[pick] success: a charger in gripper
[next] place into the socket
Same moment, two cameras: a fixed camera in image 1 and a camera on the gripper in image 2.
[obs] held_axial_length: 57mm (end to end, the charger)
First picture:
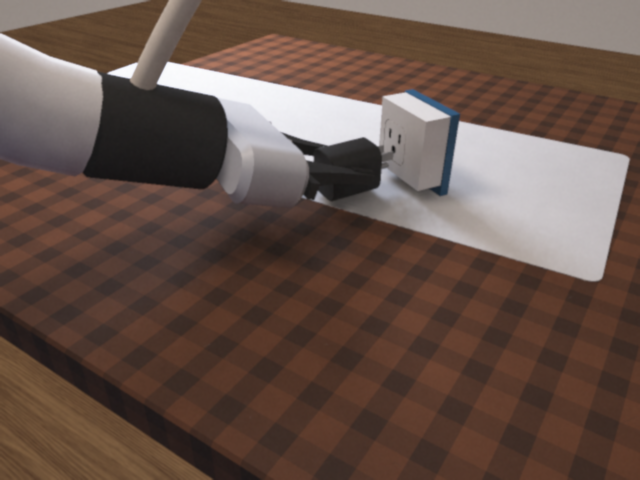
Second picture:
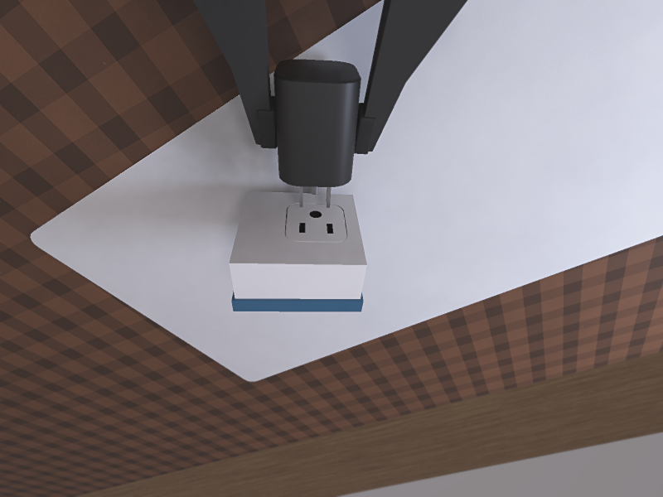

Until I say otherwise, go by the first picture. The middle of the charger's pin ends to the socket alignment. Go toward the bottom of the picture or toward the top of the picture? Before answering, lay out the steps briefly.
Tip at (387, 157), socket at (394, 142)
Gap along the axis ≈ 5.0 mm
Pushed straight in, it lands at (393, 156)
Its miss has a component of 13.8 px toward the bottom of the picture
Scale that way ≈ 1.31 px/mm
Offset = 13.8 / 1.31 = 10.5 mm
Answer: up
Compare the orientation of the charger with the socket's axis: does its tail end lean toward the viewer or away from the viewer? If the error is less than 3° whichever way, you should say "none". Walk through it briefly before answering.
Tip at (387, 157)
20 mm back along its center line: (366, 163)
If it were straight, that would be at (365, 162)
The difference has a component of 0.1 px toward the viewer
At about 0.65 px/mm, that's 0.1 / 0.65 = 0.2 mm
Its tail end leans asin(0.2 / 20) = 1° that way, so its tip points away from the viewer
Answer: none
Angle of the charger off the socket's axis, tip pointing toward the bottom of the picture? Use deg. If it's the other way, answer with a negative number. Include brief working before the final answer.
Tip at (387, 157)
20 mm back along its center line: (366, 163)
If it were straight, that would be at (365, 162)
The difference has a component of 0.9 px toward the bottom of the picture
At about 1.32 px/mm, that's 0.9 / 1.32 = 0.7 mm
Its tail end leans asin(0.7 / 20) = 2° that way, so its tip points toward the top of the picture
Answer: -2
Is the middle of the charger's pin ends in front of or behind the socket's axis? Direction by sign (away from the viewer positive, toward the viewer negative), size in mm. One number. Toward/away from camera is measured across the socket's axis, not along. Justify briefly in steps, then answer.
The first picture: tip at (387, 157), socket at (394, 142)
The second picture: tip at (314, 198), socket at (315, 221)
Let g be the gap along the axis, d the offset away from the first picture's camera, and s the offset downward in the first picture
s ≈ 10.6 mm
In the first picture it looks 6.9 mm out along the axis: 0.84 g + 0.54 d - 0.01 s = 6.9
In the second picture it looks -1.3 mm across the axis (right is positive): 0.84 d - 0.54 s = -1.3
Solving: g = 5.0 mm, d = 5.3 mm
Answer: +5.3
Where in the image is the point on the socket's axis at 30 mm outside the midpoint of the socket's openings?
(360, 149)
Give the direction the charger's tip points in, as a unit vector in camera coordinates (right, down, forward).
[0.88, -0.28, 0.39]
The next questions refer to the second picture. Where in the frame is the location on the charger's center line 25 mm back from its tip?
(315, 149)
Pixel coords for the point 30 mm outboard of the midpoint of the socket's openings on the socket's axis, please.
(319, 162)
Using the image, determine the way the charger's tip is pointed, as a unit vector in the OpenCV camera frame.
[-0.05, 0.77, 0.63]
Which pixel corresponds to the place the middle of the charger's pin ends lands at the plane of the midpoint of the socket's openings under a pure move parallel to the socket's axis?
(314, 207)
